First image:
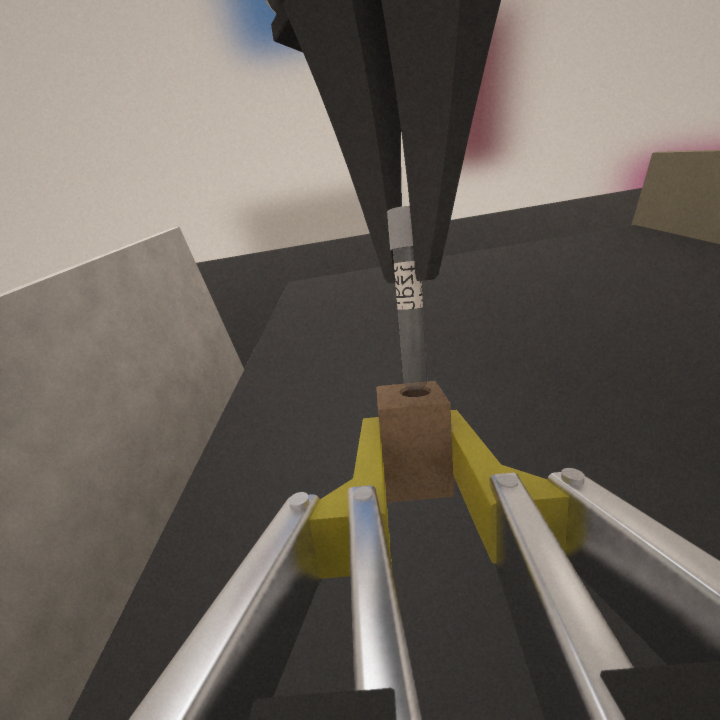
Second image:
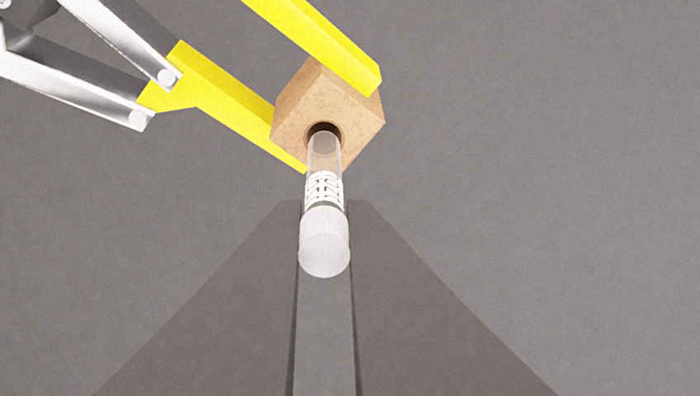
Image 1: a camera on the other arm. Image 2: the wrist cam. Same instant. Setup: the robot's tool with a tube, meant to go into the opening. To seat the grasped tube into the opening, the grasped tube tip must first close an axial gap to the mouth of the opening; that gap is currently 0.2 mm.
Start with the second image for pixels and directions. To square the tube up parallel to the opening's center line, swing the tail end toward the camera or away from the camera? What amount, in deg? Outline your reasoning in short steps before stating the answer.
If it were straight, the tube would be seen about 22° from end-on
It's seen about 22° from end-on
Its tail end leans 22 - 22 = 0°
Answer: 0 deg
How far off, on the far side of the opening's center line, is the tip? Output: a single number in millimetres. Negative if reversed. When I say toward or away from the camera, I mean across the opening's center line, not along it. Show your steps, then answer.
The second image: tip at [324, 141], opening at [324, 139]
The first image: tip at [416, 390], opening at [415, 391]
Let g be the gap along the axis, d the offset away from the second image's camera, and s the offset to the right in the second image
s ≈ 0.0 mm
In the second image it looks 0.4 mm out along the axis: 0.37 g + 0.93 d = 0.4
In the first image it looks 0.2 mm out along the axis: 0.94 g + 0.24 d + 0.25 s = 0.2
Solving: g = 0.1 mm, d = 0.4 mm
Answer: +0.4
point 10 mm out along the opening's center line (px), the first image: [413, 364]
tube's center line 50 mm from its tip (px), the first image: [405, 243]
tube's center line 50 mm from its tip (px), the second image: [324, 230]
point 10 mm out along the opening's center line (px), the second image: [324, 153]
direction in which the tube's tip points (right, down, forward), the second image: [-0.03, -0.45, 0.89]
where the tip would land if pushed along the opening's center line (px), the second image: [324, 140]
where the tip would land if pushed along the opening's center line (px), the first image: [416, 390]
